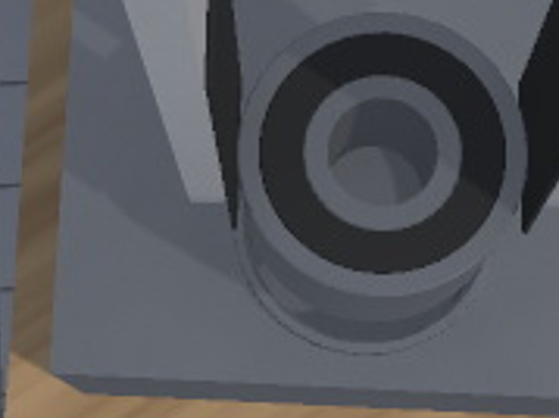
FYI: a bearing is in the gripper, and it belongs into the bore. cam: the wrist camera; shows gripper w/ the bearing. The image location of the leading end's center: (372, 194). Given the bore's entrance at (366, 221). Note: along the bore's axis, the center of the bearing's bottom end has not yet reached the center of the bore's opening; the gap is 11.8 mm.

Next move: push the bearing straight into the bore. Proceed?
Yes. It's lined up and straight, so slide it straight in.
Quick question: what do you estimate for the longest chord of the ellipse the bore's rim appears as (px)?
238 px
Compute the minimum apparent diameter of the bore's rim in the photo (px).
232 px
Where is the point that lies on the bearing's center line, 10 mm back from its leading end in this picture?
(379, 166)
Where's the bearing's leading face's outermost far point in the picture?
(403, 72)
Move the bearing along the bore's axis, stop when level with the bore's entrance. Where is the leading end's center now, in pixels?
(365, 221)
